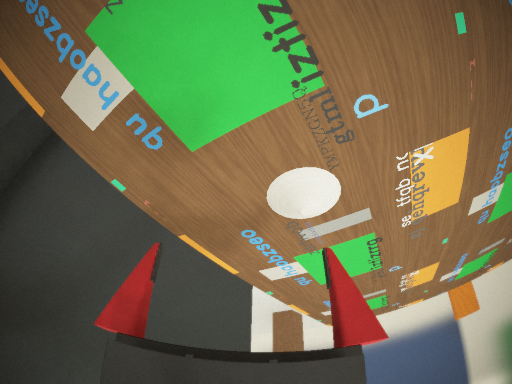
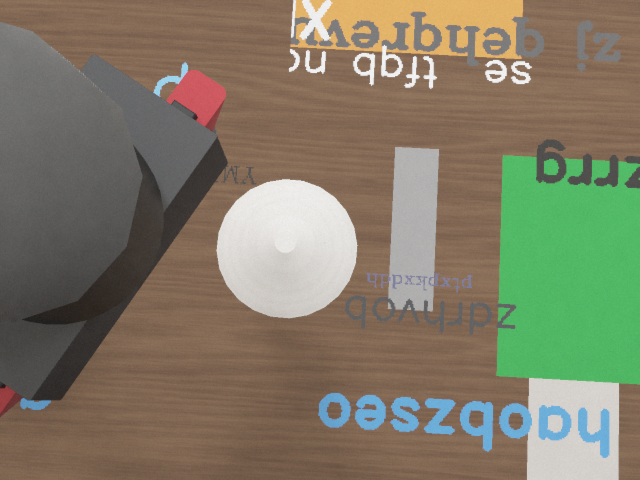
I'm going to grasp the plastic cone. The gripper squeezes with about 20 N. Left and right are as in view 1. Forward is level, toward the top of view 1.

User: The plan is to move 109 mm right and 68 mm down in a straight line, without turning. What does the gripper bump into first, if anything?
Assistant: Nothing
